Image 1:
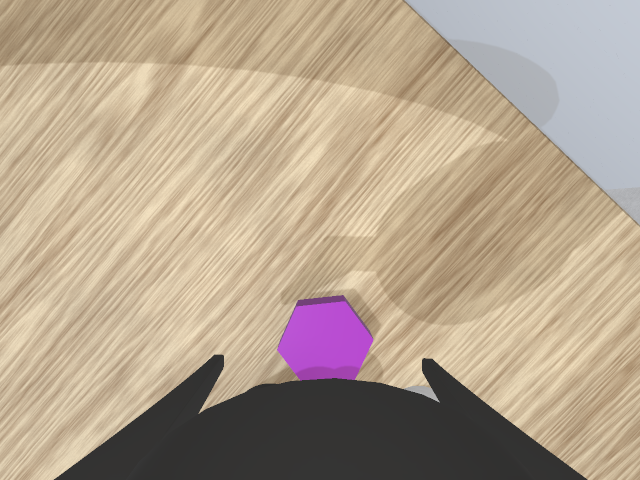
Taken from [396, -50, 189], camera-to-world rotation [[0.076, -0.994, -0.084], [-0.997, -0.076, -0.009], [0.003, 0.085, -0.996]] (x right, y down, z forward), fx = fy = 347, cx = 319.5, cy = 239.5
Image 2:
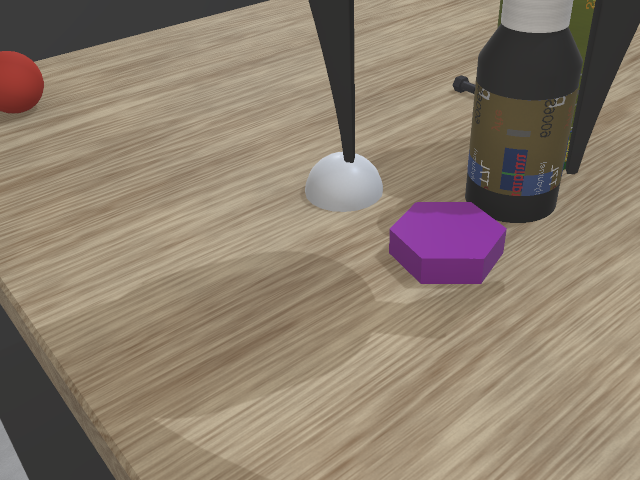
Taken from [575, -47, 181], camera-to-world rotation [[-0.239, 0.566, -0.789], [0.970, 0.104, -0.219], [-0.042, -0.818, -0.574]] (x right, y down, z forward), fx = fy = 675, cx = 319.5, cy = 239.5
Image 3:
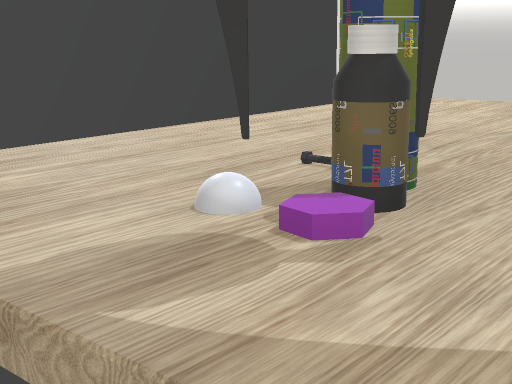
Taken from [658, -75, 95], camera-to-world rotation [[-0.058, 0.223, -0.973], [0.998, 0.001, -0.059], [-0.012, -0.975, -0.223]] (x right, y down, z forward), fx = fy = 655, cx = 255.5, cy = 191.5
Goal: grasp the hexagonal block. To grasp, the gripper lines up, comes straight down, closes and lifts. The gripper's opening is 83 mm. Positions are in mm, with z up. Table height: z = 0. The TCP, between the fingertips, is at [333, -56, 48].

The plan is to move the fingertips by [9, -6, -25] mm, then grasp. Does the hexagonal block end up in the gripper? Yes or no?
No

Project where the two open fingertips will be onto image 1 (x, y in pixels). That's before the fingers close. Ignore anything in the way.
[250, 321] and [420, 324]

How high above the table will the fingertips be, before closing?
23 mm

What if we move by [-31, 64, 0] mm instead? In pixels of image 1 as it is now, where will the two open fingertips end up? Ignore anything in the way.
[70, 420] and [266, 423]

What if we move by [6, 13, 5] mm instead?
[187, 350] and [393, 353]

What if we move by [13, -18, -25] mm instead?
[277, 315] and [447, 319]

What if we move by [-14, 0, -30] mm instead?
[238, 360] and [401, 363]

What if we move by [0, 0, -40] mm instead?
[243, 328] and [399, 331]

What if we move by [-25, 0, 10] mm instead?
[213, 433] and [423, 437]

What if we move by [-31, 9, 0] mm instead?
[197, 429] and [392, 433]
